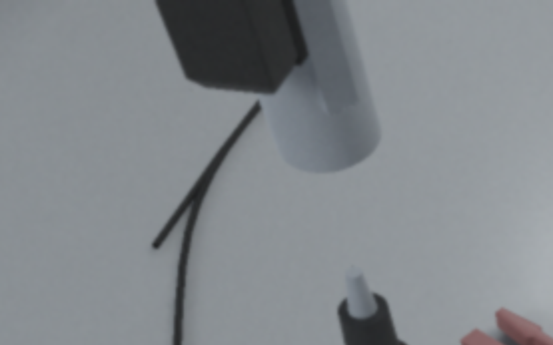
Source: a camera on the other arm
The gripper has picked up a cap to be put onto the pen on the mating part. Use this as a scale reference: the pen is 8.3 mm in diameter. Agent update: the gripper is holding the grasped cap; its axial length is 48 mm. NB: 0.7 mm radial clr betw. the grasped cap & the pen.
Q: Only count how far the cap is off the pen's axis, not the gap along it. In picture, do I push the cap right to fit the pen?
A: No
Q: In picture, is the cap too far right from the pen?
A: Yes
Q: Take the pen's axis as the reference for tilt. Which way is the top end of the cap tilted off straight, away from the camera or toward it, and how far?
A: Toward the camera, 4.9 degrees
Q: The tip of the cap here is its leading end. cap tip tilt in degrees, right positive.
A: 3.2
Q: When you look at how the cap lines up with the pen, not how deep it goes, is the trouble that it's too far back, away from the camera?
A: No
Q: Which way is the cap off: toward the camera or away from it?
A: Toward the camera, 2.8 mm.
